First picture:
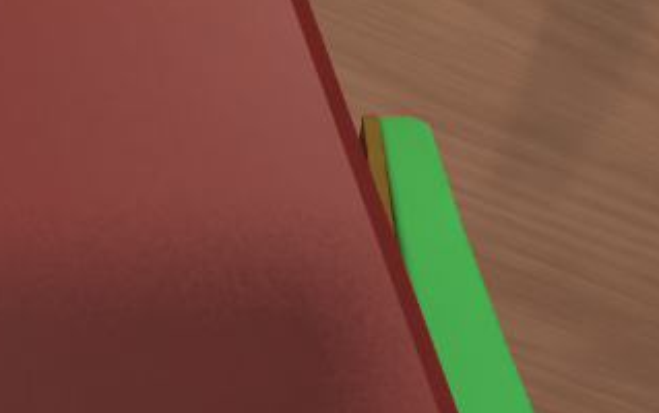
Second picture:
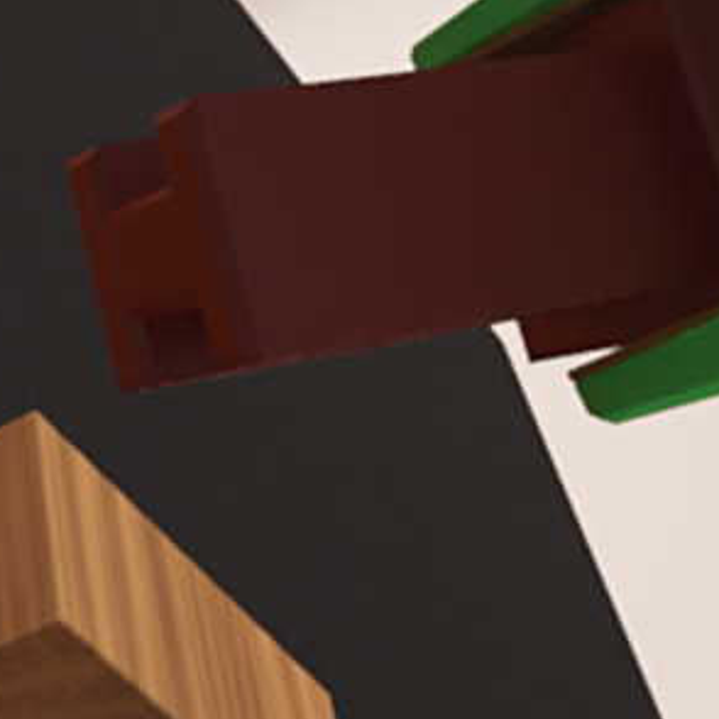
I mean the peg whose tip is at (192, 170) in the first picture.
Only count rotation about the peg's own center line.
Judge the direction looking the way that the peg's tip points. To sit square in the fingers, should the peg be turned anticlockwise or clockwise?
Clockwise
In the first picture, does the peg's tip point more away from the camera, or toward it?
Away
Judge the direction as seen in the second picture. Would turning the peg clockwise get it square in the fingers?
No
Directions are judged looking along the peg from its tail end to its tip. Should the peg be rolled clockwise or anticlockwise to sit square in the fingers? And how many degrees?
Clockwise, 18 degrees
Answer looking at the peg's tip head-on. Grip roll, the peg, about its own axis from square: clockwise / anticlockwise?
Clockwise
